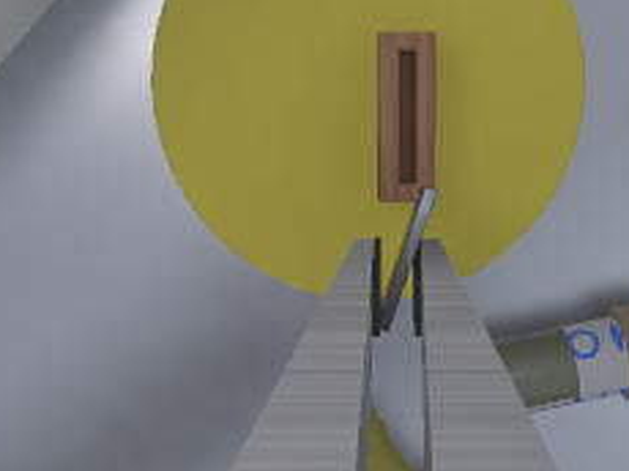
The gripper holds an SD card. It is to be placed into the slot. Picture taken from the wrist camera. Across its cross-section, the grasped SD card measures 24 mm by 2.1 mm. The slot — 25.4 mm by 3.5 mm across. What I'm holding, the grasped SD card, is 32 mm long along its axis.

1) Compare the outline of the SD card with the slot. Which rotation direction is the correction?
Counterclockwise
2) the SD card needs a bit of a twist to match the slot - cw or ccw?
ccw
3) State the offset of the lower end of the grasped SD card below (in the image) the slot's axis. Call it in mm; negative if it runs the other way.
24.5
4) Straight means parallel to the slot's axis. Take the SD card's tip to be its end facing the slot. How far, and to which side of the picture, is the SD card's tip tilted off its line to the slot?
4.8° to the right
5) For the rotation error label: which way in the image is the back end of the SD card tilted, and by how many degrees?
Left, 4.8°
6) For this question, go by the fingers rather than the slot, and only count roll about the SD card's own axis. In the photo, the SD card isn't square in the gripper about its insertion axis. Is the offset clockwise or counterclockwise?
Clockwise
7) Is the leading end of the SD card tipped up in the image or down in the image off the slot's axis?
Down
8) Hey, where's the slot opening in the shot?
x=408, y=117
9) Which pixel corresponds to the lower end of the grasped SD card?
x=405, y=247
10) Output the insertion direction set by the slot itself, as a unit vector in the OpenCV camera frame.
[-0.08, -0.16, 0.98]
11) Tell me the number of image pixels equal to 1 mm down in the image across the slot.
5.3
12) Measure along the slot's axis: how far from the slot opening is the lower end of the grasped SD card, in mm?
Can't tell exactly when looking along the axis: roughly 0 to 9 mm. A look from the side would settle it.
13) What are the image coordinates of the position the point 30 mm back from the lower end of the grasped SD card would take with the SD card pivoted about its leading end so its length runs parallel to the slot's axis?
x=422, y=271
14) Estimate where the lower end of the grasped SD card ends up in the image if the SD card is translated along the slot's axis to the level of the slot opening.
x=403, y=243
